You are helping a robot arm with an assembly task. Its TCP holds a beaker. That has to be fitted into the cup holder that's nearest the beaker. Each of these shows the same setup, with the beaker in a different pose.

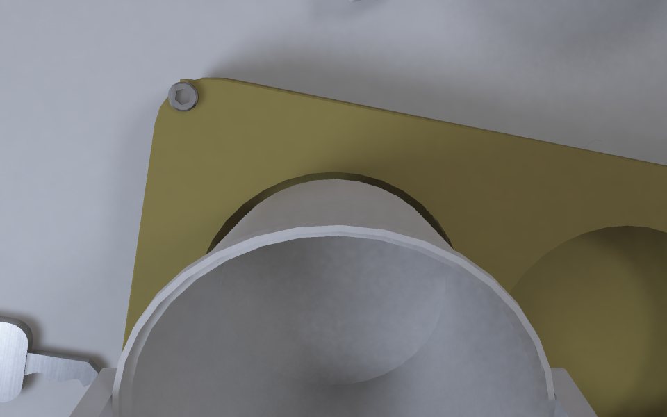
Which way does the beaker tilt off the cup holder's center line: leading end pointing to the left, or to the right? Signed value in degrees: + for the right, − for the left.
8
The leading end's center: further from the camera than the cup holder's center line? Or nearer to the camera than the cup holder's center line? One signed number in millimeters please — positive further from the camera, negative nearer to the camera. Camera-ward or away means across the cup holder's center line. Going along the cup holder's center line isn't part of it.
-5.7
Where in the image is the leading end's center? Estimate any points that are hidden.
(333, 289)
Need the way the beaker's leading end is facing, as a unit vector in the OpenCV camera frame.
[0.00, -0.35, 0.94]
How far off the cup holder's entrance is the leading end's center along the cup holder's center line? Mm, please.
5.0 mm

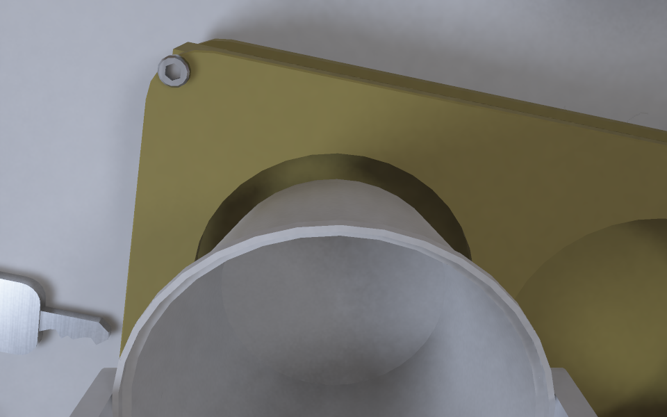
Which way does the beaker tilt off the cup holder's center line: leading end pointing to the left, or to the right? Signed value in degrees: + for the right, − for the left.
0
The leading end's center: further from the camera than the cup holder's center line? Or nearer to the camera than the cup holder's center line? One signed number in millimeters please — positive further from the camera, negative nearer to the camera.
0.0
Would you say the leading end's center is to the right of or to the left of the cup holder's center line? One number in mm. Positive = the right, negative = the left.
0.0
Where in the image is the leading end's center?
(333, 289)
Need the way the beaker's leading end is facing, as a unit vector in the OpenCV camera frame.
[0.00, -0.35, 0.94]
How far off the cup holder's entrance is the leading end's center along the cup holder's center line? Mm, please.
0.1 mm

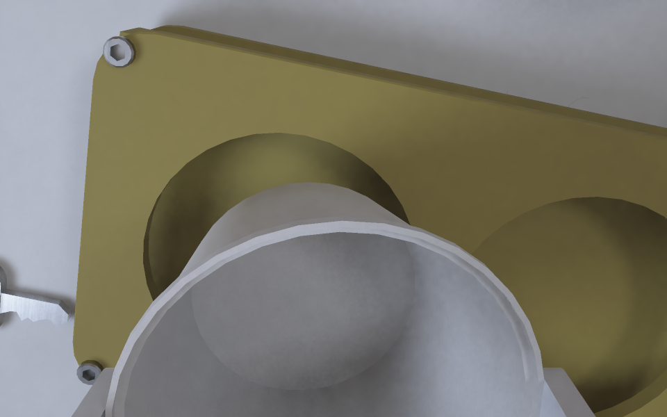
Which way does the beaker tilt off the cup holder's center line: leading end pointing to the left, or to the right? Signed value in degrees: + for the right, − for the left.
-8
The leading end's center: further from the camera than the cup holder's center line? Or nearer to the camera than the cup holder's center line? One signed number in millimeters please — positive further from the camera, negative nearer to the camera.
3.0
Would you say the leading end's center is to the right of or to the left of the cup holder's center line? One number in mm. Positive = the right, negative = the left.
6.9
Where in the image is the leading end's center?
(305, 292)
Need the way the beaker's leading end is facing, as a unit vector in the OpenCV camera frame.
[-0.14, -0.33, 0.93]
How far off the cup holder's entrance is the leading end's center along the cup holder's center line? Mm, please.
6.0 mm

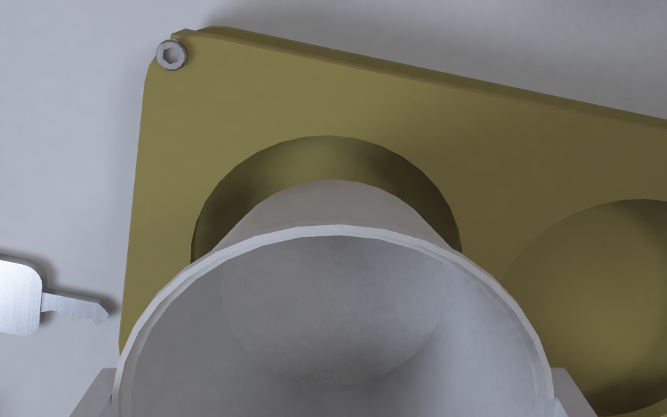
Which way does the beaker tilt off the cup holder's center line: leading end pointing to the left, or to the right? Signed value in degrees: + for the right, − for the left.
0
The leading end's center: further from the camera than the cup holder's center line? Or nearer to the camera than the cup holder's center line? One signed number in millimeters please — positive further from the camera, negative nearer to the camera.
2.6
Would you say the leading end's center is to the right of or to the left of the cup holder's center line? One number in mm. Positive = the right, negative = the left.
1.6
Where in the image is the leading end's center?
(332, 289)
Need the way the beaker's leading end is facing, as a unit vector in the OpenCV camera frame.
[0.00, -0.35, 0.94]
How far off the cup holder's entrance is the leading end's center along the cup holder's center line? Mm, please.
6.2 mm

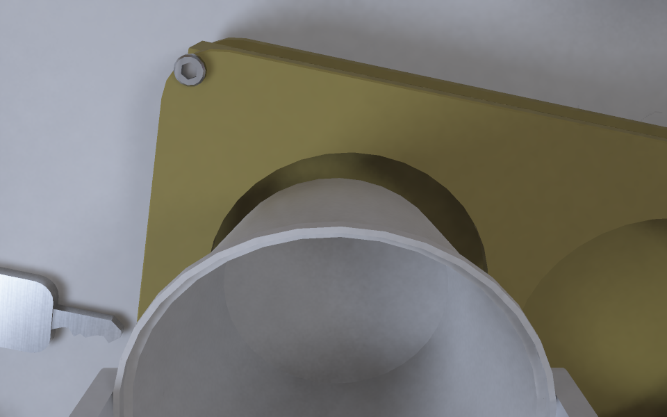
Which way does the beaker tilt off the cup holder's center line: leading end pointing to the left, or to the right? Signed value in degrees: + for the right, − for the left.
0
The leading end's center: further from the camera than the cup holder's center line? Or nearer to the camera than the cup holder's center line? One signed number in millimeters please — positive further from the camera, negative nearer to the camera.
-0.2
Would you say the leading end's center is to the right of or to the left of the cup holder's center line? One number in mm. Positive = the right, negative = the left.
-2.7
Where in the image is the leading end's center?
(335, 287)
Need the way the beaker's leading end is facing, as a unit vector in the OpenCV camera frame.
[0.01, -0.36, 0.93]
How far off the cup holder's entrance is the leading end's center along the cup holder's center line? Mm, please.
0.4 mm

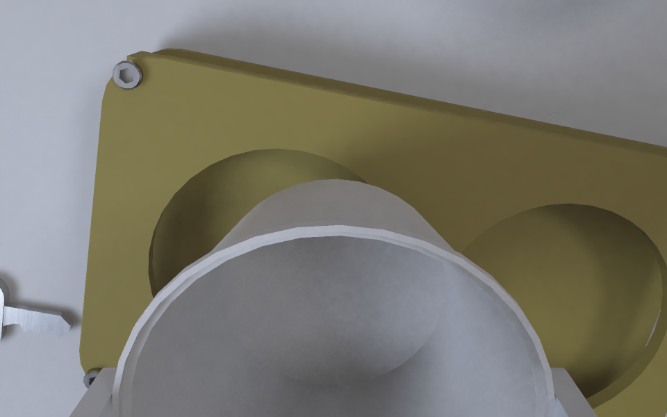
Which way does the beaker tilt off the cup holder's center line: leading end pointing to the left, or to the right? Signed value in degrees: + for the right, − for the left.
3
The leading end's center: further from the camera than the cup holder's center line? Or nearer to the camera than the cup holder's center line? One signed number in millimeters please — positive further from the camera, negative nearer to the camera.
-2.5
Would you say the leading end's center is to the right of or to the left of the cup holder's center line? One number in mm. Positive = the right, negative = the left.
13.5
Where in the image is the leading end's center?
(333, 289)
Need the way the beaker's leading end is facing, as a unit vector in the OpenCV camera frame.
[0.00, -0.35, 0.94]
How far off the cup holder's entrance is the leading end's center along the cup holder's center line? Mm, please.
14.7 mm

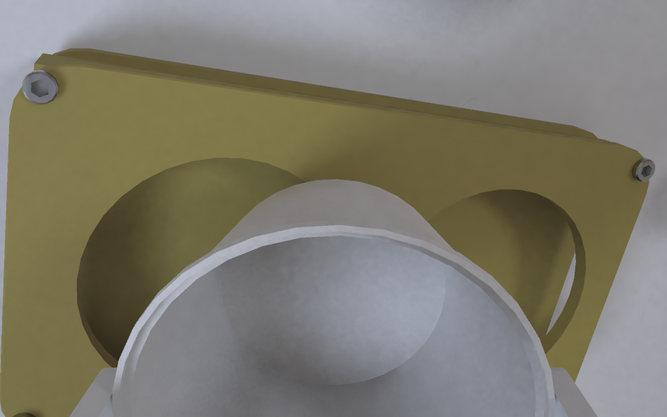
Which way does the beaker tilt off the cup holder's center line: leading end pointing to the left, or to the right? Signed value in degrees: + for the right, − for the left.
15
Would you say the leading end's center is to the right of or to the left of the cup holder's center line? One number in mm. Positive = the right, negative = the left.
23.9
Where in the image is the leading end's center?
(333, 289)
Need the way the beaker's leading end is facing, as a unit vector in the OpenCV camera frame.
[0.00, -0.35, 0.94]
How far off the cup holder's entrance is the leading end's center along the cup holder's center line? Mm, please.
12.3 mm
